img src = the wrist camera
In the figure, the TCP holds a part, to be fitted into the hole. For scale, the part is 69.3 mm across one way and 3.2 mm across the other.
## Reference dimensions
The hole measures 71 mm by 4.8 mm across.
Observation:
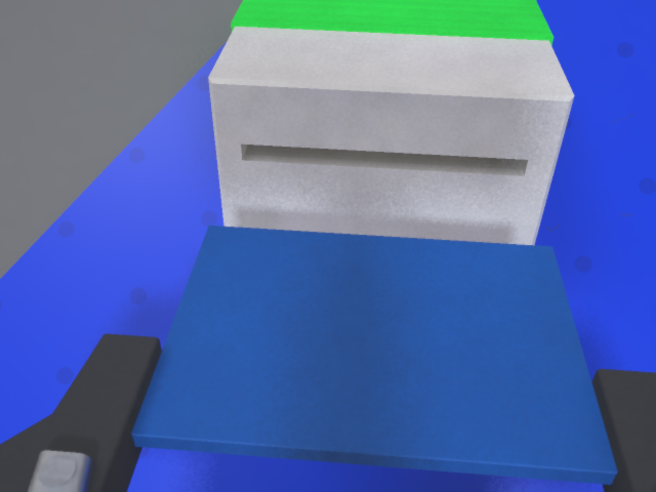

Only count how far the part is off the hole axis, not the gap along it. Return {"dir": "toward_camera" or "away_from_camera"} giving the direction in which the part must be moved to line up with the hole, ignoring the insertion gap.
{"dir": "away_from_camera"}
